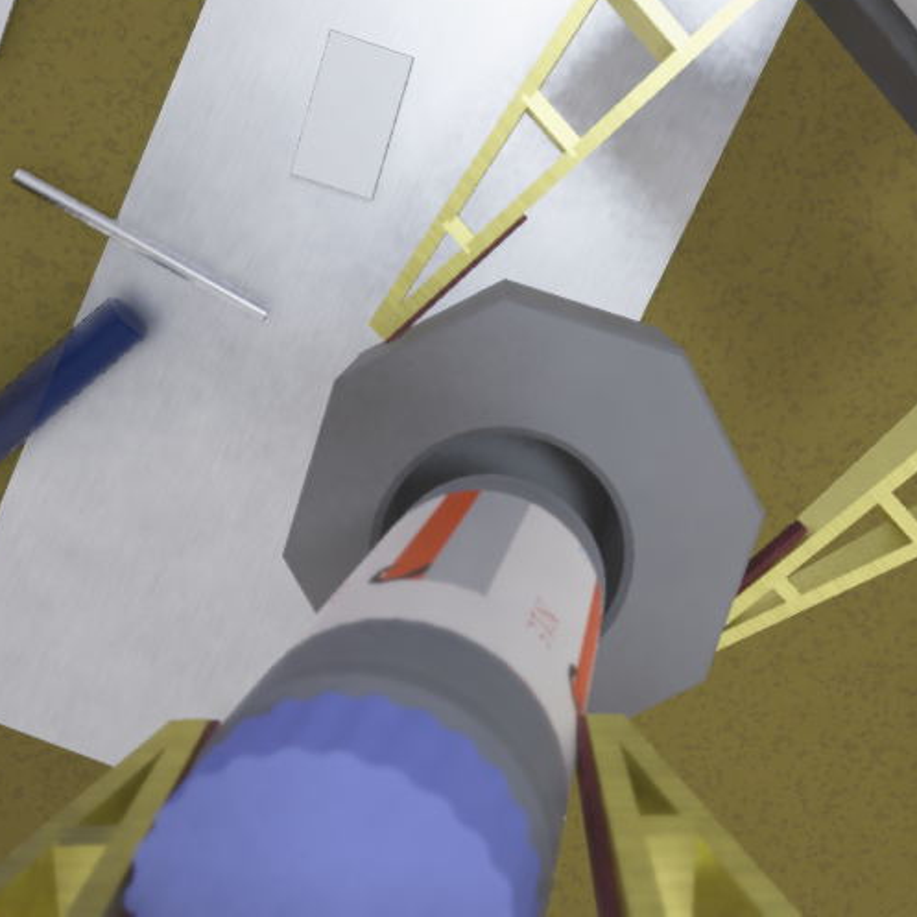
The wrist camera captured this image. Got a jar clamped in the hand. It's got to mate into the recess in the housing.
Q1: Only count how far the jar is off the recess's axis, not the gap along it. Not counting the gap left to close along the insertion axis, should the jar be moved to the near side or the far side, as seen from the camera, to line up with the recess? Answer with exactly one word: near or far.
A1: near
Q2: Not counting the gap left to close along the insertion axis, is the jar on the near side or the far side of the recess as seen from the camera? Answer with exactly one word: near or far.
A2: far
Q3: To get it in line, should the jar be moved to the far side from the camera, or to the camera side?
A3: To the camera side, 2 mm.
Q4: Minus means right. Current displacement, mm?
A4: 1 mm
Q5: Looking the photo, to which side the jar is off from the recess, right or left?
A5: Left
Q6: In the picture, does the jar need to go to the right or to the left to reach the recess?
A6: It needs to go to the right.
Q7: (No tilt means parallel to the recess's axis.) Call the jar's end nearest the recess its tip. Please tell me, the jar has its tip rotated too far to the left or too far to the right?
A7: Too far to the right.
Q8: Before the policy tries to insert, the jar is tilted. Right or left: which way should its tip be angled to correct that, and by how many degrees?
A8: Left, 9 degrees
